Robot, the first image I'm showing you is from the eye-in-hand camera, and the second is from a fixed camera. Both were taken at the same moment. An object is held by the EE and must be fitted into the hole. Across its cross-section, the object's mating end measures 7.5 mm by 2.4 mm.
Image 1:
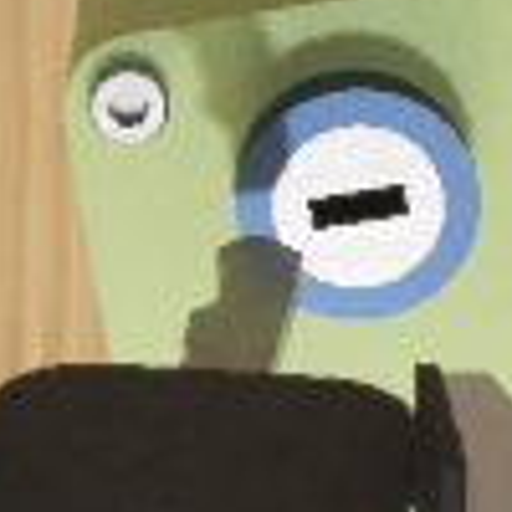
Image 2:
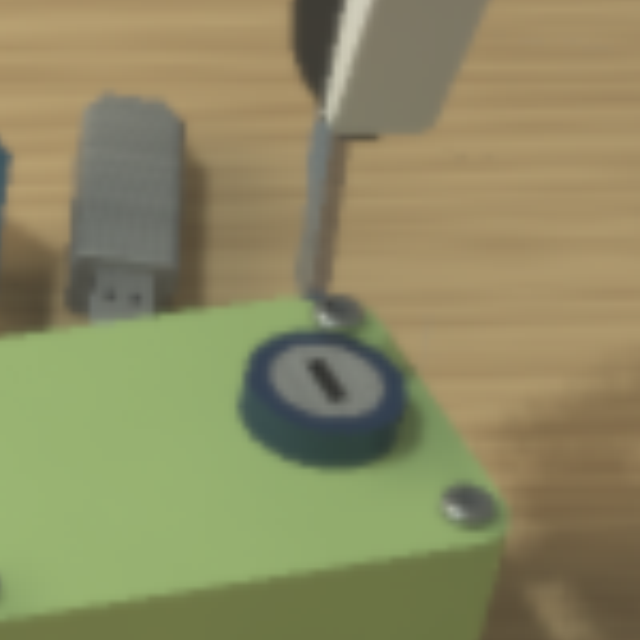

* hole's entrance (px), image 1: (358, 207)
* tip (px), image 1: (259, 250)
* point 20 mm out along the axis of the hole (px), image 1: (380, 301)
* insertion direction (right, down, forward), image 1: [0.04, -0.25, 0.97]
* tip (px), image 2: (308, 296)
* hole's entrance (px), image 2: (326, 380)
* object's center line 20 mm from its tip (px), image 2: (327, 148)
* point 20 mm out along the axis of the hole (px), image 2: (356, 249)
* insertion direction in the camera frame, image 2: [-0.07, 0.79, 0.62]
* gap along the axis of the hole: 6.5 mm
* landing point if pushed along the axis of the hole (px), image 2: (299, 338)
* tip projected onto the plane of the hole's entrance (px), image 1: (255, 222)

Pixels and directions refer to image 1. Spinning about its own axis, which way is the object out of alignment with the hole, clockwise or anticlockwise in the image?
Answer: It's out clockwise.

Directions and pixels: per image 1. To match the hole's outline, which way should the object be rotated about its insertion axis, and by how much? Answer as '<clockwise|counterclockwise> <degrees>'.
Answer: counterclockwise 9

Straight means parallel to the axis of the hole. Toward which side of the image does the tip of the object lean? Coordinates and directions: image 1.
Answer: Right
